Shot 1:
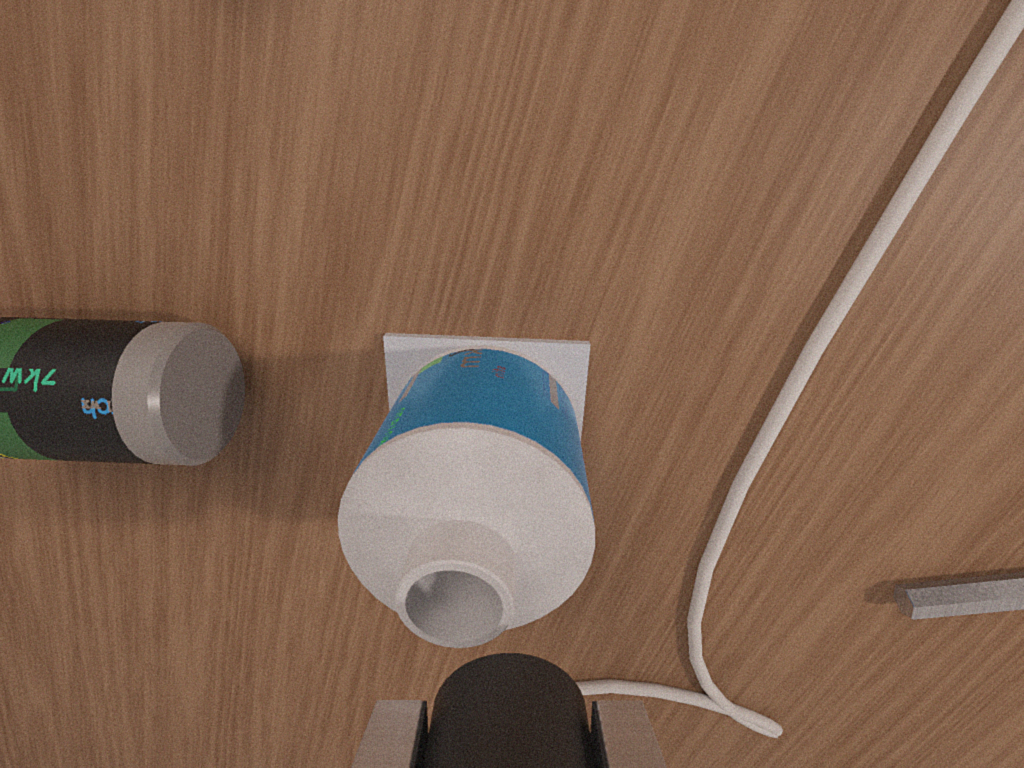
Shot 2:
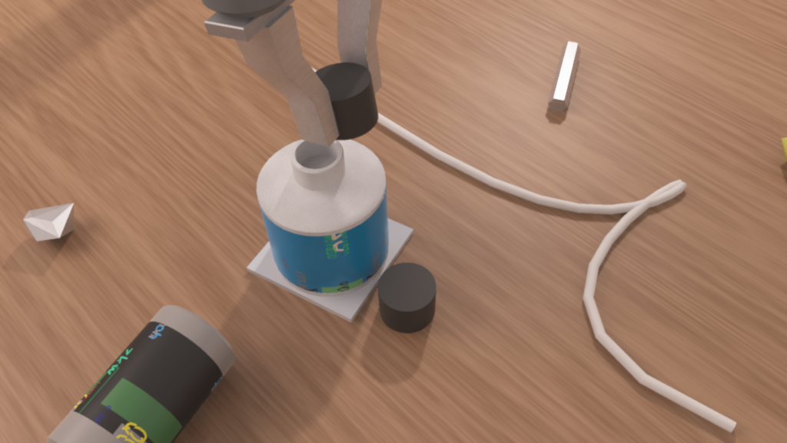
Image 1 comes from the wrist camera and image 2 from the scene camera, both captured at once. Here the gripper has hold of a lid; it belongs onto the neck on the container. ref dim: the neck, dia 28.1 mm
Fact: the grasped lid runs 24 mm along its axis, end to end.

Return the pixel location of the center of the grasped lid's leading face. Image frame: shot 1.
(509, 714)
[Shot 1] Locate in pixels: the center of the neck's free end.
(453, 607)
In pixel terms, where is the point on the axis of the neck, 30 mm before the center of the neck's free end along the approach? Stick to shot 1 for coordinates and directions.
(429, 746)
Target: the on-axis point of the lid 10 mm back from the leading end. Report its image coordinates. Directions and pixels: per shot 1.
(509, 761)
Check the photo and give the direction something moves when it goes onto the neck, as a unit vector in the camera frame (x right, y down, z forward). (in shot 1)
[0.04, -0.41, 0.91]
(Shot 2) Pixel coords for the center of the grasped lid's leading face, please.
(347, 120)
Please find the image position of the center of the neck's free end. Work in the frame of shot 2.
(316, 152)
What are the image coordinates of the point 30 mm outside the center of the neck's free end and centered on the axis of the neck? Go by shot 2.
(310, 109)
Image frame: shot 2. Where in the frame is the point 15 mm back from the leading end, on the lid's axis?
(341, 96)
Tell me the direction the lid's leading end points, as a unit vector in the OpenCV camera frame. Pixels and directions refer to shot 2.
[0.13, 0.70, 0.70]
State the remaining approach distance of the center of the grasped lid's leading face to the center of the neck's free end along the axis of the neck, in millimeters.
16.4 mm
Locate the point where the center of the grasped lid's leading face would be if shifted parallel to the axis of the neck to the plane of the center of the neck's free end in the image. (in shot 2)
(349, 143)
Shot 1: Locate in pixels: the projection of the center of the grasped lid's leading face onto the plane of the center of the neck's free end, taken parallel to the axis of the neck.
(512, 645)
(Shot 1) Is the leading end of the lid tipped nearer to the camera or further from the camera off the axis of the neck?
further
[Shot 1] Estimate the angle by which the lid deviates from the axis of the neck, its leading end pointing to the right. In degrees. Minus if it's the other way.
-1
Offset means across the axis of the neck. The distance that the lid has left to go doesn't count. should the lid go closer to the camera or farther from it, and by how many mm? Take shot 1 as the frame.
closer to the camera, 10.4 mm
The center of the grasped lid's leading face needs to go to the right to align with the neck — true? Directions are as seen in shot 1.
no
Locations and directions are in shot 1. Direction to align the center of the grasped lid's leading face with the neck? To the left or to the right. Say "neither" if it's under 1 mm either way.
left
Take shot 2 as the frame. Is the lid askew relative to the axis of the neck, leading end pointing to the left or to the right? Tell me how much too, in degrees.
5° right
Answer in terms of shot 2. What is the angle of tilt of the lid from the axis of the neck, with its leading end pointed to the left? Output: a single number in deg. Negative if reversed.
-5
